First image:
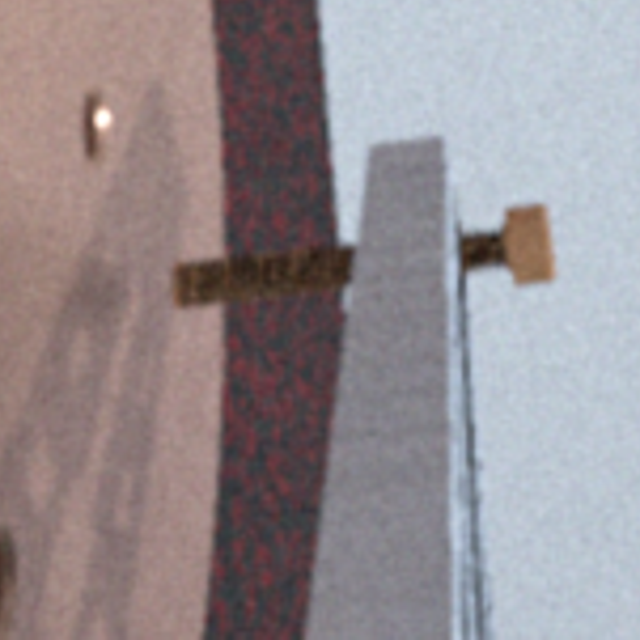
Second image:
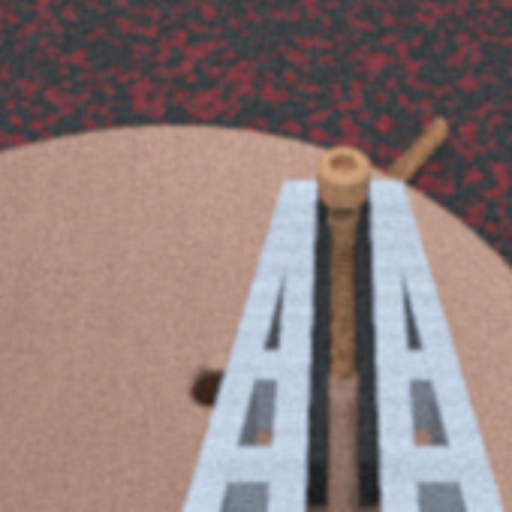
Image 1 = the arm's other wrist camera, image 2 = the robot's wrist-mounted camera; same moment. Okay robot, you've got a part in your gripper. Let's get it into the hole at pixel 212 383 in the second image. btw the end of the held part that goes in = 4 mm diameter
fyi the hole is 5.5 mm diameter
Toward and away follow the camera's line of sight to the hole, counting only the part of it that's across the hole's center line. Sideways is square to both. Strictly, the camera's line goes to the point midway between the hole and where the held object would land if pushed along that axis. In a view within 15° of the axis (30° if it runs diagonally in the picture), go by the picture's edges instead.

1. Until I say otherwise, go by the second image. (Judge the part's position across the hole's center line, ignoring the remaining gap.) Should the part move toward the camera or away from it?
away

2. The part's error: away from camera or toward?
Toward the camera.

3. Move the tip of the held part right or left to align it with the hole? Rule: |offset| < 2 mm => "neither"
left

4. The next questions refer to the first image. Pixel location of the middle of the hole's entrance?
(95, 127)

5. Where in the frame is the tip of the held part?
(176, 285)

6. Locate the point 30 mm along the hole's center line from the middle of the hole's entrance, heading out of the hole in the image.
(454, 83)

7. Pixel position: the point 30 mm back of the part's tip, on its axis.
(521, 245)

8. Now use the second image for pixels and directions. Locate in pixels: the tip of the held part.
(343, 369)

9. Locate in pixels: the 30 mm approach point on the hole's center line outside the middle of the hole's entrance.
(200, 200)

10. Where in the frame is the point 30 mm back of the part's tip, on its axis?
(343, 181)

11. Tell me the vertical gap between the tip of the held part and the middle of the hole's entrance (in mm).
3.4 mm

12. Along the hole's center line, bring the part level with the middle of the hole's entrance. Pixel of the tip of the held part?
(343, 388)

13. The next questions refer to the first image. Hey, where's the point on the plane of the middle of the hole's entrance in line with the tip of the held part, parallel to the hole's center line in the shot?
(138, 290)

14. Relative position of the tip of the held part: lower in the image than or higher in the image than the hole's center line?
lower

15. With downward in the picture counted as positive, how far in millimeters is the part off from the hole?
+13.1 mm
